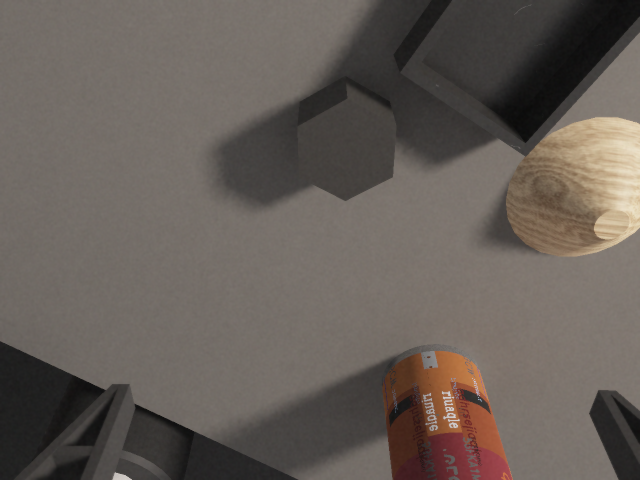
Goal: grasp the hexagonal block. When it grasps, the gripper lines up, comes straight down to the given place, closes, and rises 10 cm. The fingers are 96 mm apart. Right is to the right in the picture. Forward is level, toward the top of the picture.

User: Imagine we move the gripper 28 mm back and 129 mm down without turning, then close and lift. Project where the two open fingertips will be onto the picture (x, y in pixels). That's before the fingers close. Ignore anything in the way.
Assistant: [227, 203] and [456, 206]

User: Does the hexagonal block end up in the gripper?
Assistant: No.

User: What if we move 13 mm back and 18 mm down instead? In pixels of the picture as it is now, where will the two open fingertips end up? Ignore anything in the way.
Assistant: [161, 376] and [552, 380]
